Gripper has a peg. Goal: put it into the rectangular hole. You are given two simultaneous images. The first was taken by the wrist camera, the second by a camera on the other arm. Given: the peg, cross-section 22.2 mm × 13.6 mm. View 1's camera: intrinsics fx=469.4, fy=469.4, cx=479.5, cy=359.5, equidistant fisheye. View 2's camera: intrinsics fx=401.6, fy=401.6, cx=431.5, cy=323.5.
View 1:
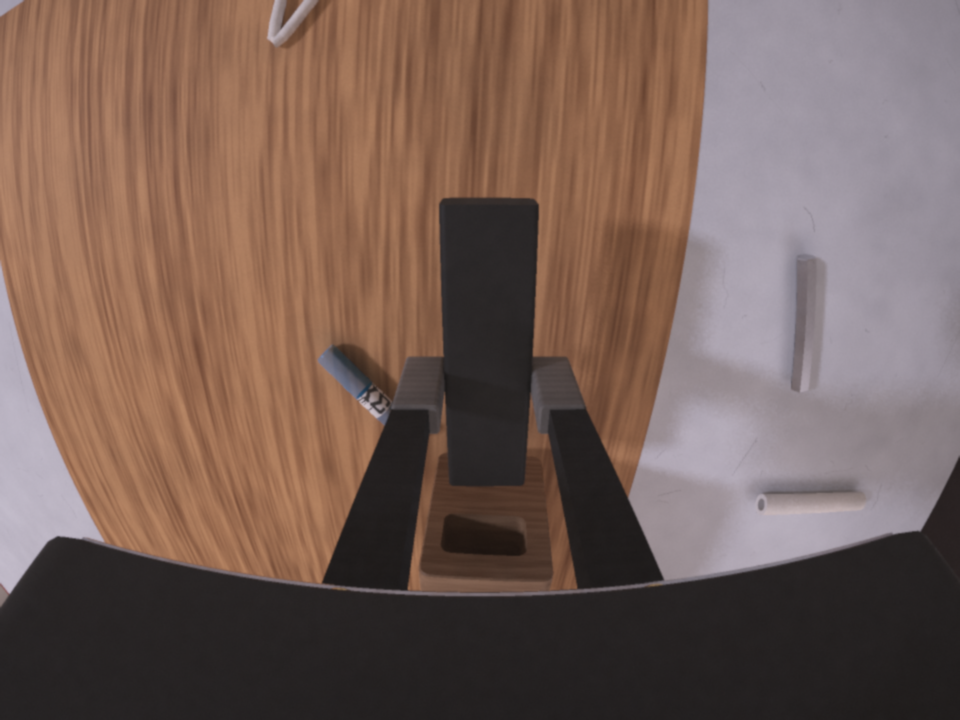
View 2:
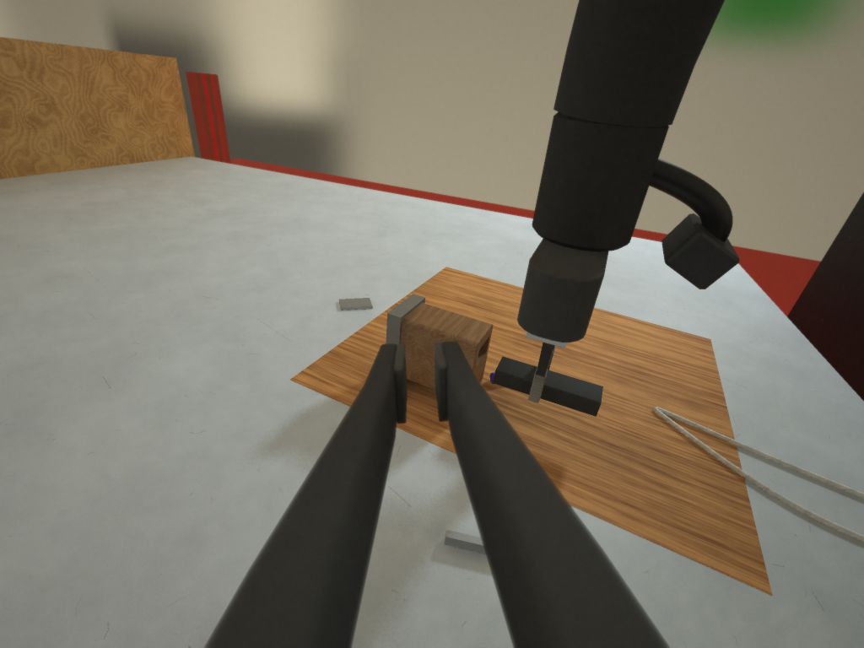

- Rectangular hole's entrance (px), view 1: (484, 534)
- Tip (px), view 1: (486, 471)
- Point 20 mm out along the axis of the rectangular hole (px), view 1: (487, 484)
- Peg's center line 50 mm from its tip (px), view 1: (488, 314)
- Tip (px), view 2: (497, 369)
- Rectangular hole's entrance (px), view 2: (483, 351)
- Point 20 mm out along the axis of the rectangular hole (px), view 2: (507, 359)
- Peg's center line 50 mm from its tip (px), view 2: (560, 389)
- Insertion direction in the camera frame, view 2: [-0.90, -0.29, 0.34]
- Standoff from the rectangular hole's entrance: 14.7 mm
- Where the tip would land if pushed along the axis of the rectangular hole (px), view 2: (480, 363)
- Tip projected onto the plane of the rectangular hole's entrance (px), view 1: (484, 506)

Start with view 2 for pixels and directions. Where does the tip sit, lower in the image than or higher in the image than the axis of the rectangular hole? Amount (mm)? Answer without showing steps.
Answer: Lower, 10.0 mm

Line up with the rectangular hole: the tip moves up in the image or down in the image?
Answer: Up

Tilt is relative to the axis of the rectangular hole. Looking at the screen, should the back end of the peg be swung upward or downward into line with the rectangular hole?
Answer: downward

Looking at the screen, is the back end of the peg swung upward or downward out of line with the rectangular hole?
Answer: upward

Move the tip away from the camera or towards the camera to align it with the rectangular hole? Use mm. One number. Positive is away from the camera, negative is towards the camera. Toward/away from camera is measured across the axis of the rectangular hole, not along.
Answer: -7.2

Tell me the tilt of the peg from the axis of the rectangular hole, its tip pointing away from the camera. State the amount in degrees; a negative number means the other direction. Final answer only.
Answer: -1

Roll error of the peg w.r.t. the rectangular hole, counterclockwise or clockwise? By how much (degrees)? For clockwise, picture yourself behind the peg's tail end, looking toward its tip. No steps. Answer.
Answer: Counterclockwise, 2 degrees
